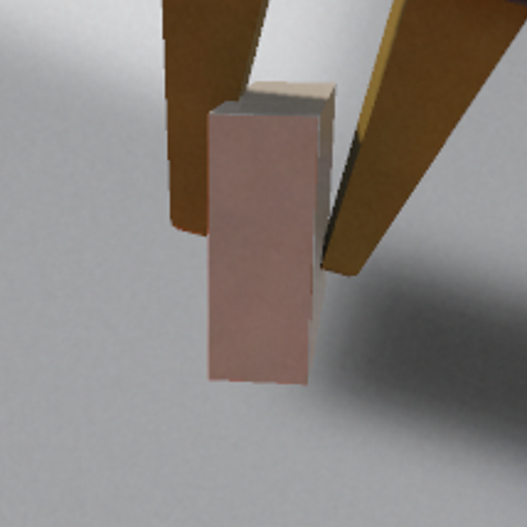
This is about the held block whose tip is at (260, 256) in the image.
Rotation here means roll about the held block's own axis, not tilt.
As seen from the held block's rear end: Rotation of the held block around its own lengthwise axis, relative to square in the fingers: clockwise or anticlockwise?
clockwise
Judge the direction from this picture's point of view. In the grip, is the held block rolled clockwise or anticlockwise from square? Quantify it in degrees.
14° anticlockwise
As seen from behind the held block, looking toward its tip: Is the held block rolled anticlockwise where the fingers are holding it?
no
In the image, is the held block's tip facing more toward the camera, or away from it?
toward
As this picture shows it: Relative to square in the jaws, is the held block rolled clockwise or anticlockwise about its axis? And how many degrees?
14° anticlockwise
